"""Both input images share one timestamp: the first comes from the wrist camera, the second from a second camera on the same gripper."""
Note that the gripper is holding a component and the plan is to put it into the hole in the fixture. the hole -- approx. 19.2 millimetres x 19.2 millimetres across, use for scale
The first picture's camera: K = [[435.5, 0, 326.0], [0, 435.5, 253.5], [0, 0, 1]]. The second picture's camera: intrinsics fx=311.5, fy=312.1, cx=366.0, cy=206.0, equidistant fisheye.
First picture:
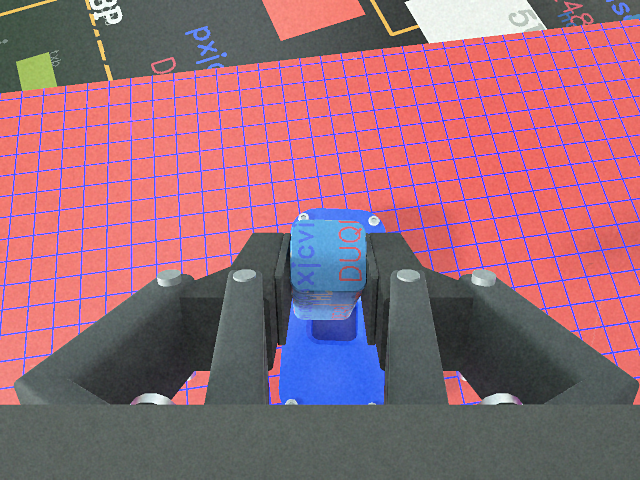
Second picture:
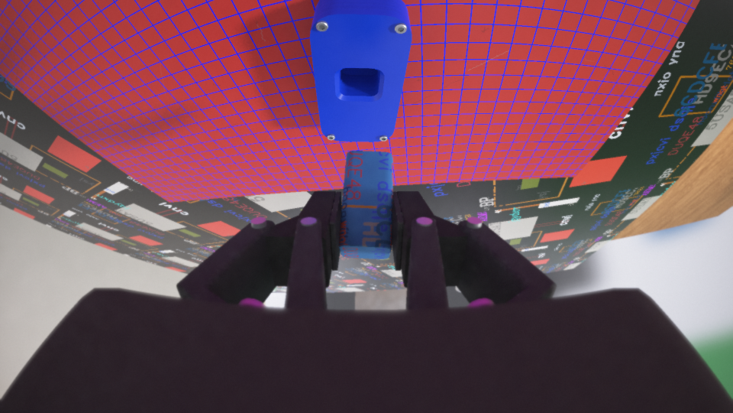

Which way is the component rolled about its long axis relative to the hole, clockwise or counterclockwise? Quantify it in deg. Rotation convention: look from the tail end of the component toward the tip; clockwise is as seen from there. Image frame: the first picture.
counterclockwise, 2°

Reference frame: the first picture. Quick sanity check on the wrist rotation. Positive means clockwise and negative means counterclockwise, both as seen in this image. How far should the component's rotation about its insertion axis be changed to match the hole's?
2°

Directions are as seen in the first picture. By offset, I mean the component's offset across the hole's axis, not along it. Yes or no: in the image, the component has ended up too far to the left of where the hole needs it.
Yes

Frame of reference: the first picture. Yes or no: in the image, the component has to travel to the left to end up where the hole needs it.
No

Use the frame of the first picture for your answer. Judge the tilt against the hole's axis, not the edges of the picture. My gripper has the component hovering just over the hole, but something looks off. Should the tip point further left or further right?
Further right.

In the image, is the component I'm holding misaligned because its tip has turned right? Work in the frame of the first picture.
No
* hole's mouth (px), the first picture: x=334, y=316
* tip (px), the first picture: x=322, y=291
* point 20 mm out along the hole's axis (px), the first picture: x=335, y=306
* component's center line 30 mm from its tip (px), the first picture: x=327, y=263
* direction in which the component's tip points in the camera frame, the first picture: [-0.05, 0.32, 0.95]
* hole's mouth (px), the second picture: x=359, y=85
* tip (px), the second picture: x=369, y=162
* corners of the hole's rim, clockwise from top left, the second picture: x=338, y=70, x=380, y=71, x=377, y=99, x=339, y=98
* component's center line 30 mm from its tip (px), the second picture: x=365, y=234
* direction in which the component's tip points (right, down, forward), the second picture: [0.05, -0.92, 0.38]
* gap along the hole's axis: 43.4 mm
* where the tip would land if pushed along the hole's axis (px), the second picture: x=369, y=85
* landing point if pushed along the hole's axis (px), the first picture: x=323, y=316

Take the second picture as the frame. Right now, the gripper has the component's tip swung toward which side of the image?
Right
